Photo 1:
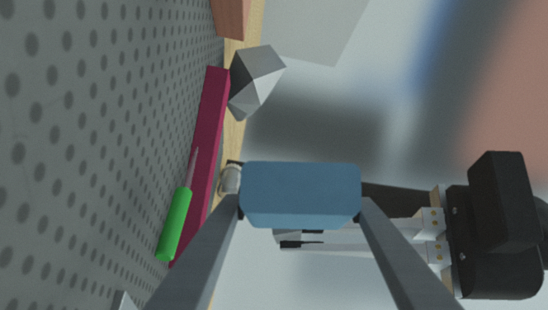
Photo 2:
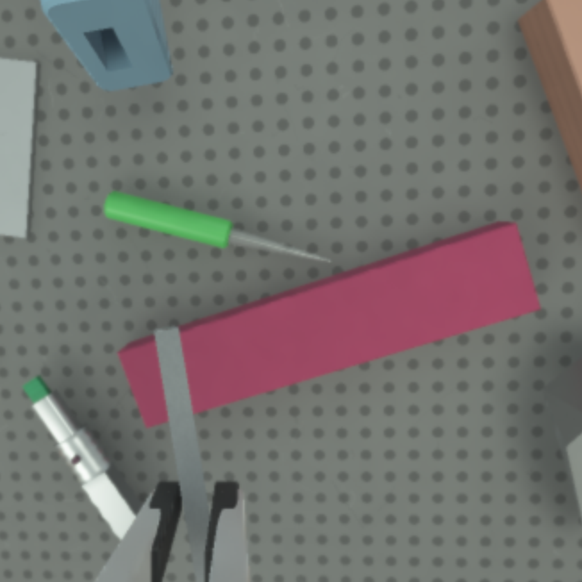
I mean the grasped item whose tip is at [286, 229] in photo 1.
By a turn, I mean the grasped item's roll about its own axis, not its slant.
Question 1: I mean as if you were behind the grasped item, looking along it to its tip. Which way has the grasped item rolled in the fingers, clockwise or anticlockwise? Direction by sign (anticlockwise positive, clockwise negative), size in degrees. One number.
-10
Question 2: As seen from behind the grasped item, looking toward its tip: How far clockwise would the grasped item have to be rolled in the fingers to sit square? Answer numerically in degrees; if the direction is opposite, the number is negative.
-10
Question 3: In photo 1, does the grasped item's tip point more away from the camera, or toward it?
Toward
